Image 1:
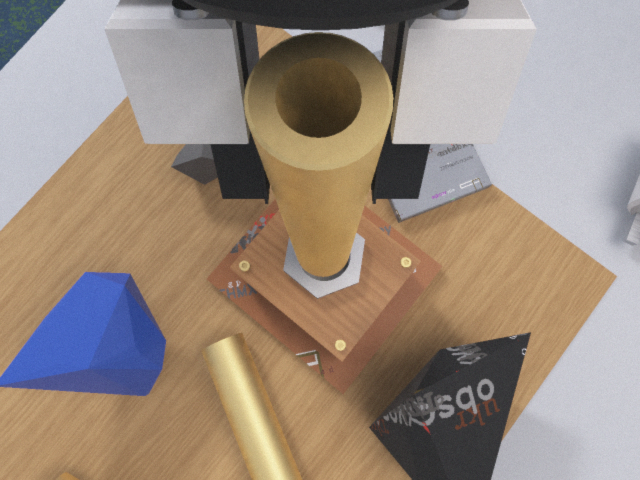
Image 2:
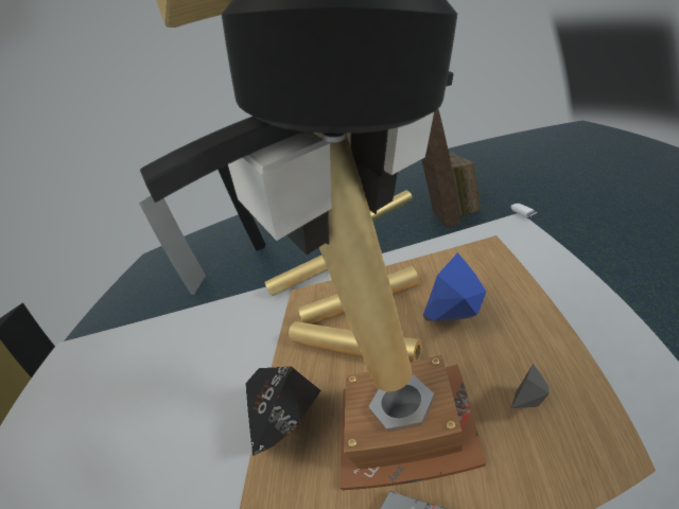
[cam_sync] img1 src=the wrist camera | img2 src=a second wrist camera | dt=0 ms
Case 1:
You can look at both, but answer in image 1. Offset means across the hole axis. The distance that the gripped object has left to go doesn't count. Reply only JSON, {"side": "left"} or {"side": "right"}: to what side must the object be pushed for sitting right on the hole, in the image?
{"side": "right"}
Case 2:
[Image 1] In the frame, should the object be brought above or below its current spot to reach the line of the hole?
Above
